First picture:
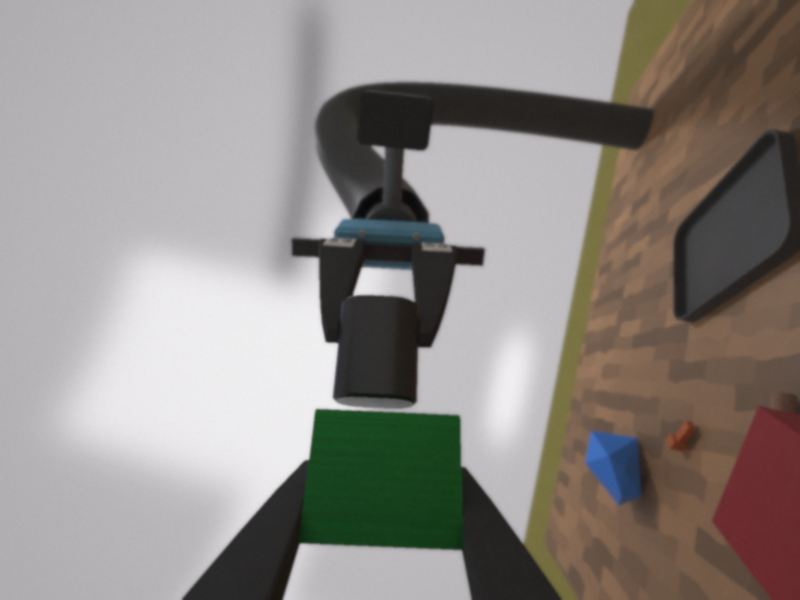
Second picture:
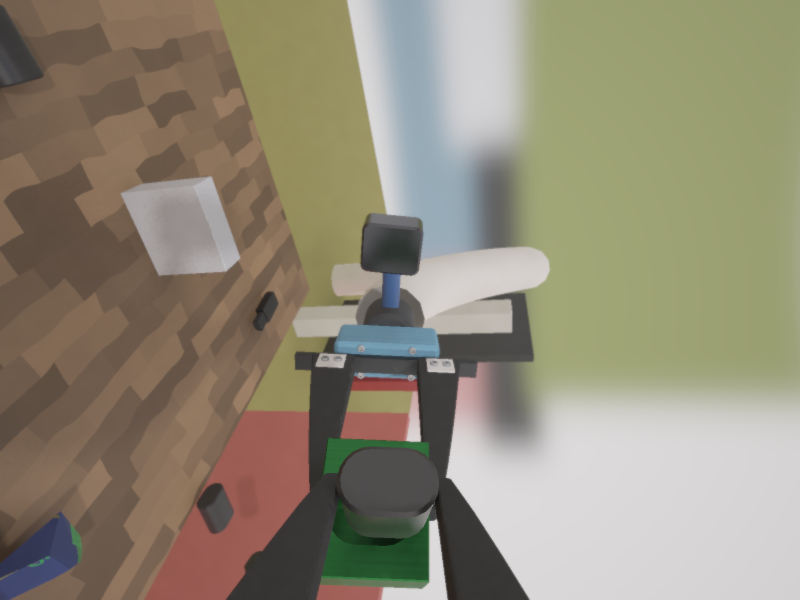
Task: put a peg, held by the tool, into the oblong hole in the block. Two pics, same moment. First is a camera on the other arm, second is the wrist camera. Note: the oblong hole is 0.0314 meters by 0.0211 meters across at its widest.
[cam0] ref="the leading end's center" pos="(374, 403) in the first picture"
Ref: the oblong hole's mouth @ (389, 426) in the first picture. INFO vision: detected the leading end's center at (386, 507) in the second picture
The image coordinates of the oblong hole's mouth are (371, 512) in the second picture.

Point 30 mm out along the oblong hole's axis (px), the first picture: (393, 342)
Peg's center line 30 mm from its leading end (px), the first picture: (379, 322)
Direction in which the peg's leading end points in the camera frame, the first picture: [-0.04, 0.90, -0.43]
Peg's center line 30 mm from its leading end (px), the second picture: (387, 485)
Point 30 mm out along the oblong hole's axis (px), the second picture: (370, 492)
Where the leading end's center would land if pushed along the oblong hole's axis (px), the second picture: (386, 512)
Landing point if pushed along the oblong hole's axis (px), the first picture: (373, 425)

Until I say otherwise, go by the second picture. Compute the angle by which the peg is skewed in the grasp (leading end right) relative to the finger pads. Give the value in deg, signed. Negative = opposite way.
0
